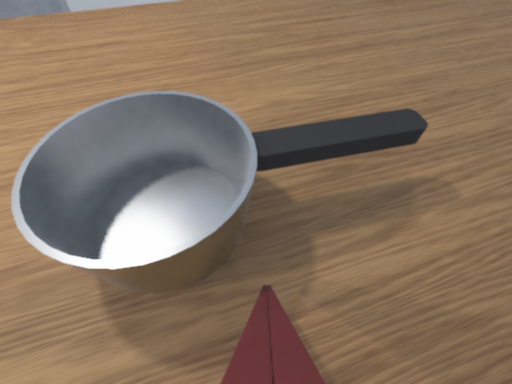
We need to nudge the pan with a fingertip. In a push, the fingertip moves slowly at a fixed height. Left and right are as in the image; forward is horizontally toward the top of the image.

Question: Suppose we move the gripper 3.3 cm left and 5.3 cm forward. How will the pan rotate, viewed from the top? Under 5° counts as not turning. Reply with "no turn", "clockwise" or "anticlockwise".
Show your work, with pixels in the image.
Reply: The push goes from (266, 289) to (217, 213).
In the image, it goes mostly up.
The center of mass is at (172, 194). Projected to the push's height, it's at (175, 202).
The push's line passes right of the center of mass.
Pushing up, right of the center of mass, turns it counterclockwise.
Answer: anticlockwise

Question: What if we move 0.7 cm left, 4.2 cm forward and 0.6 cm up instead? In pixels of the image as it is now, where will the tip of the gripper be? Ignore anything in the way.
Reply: (254, 221)
